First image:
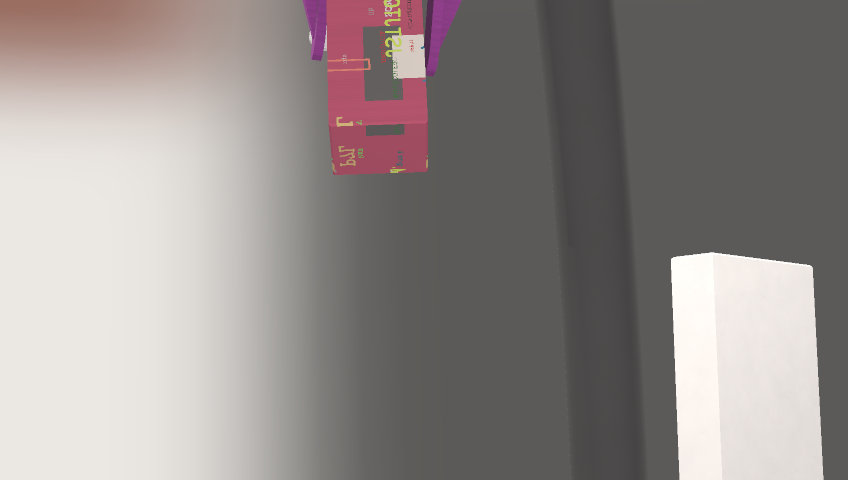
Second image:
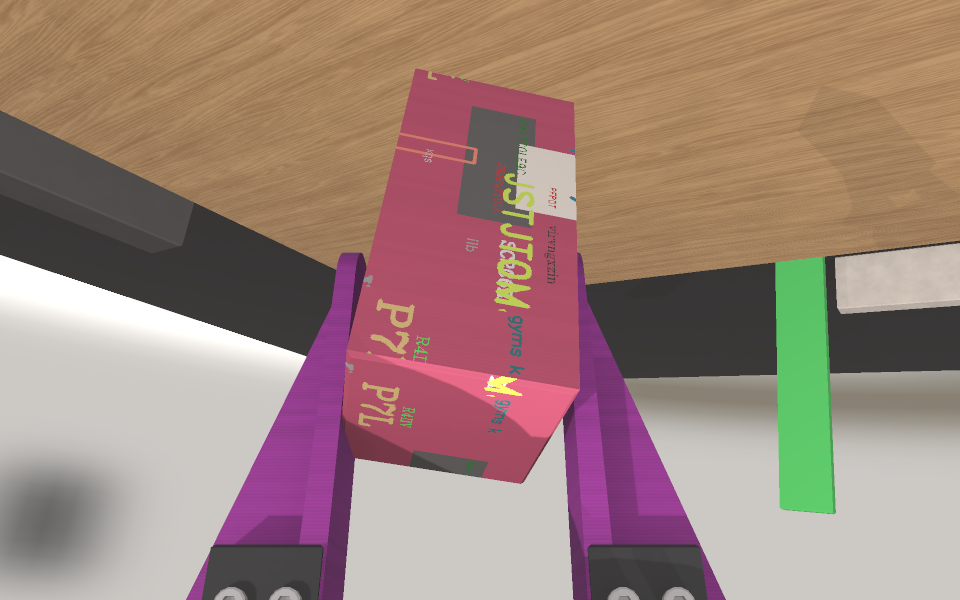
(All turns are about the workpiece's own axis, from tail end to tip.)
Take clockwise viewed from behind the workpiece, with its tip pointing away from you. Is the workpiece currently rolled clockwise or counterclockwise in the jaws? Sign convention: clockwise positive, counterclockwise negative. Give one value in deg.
11
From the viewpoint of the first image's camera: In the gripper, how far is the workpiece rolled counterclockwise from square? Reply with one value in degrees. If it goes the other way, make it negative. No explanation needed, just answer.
11
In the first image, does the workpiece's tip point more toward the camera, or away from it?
toward
